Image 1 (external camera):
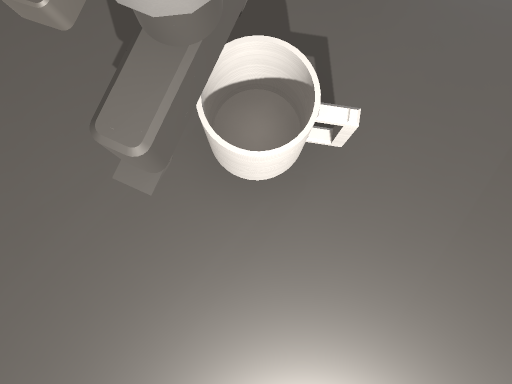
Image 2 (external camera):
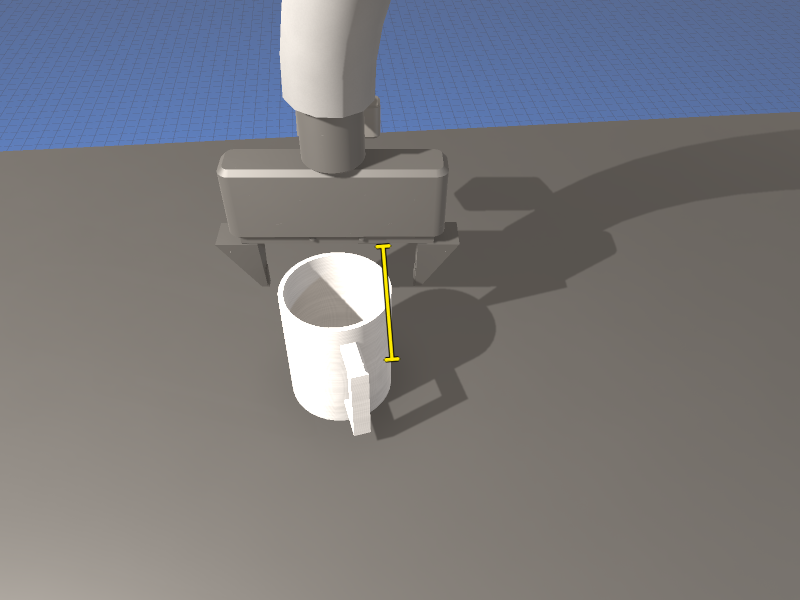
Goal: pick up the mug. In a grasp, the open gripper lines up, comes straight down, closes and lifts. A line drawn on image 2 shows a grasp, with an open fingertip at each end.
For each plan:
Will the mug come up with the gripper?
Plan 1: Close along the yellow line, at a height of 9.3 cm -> No
